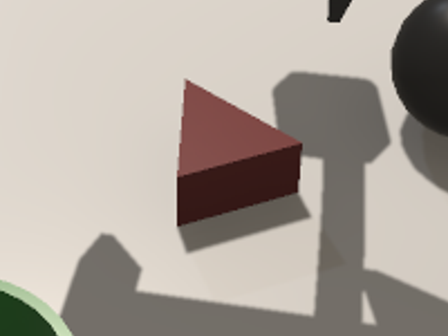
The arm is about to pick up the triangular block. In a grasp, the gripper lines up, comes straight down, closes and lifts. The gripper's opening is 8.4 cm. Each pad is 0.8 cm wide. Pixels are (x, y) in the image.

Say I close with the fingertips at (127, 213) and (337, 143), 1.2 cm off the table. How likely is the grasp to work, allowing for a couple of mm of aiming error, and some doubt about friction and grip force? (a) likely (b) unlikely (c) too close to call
a
